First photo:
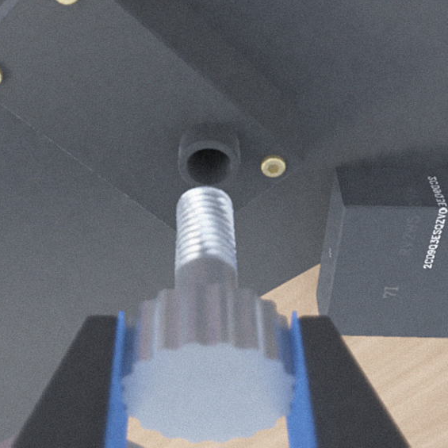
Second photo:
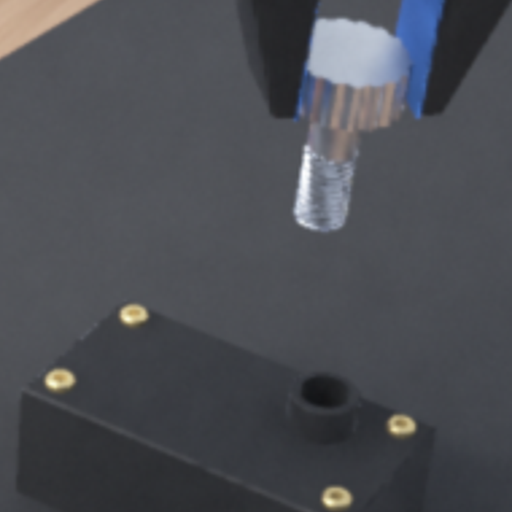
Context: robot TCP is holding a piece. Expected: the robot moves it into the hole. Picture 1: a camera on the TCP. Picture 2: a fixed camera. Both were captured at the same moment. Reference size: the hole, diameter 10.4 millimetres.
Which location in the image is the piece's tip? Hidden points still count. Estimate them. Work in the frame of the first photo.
(204, 205)

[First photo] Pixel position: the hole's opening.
(209, 166)

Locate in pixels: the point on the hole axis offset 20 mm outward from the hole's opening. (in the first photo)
(207, 226)

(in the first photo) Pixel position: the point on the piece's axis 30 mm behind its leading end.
(207, 348)

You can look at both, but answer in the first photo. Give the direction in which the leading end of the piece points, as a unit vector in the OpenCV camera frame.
[0.00, -0.63, 0.78]

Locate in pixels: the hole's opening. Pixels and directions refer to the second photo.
(325, 391)

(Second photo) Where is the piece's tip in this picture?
(319, 217)

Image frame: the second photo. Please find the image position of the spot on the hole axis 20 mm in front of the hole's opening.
(336, 309)

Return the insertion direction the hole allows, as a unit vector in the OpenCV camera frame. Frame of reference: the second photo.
[-0.13, 0.81, 0.58]

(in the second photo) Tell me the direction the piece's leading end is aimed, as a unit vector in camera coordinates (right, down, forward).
[-0.17, 0.79, 0.59]

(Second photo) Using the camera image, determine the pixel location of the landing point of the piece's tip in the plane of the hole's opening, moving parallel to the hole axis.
(302, 346)

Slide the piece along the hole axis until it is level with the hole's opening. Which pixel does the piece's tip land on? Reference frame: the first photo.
(207, 110)

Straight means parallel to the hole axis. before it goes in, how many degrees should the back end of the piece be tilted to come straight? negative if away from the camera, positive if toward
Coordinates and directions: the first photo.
+2°

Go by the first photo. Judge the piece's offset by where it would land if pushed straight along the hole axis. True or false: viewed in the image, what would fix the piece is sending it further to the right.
True

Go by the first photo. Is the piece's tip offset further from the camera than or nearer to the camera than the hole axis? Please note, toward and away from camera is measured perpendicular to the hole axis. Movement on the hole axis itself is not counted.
Nearer

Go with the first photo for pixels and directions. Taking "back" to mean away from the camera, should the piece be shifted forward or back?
back

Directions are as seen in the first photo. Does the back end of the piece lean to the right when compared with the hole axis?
Yes

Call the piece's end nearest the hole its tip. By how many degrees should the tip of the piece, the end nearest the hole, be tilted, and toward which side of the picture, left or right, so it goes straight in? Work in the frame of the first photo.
2° to the right

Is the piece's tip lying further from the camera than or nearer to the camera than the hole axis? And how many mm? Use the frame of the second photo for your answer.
Further, 14.0 mm
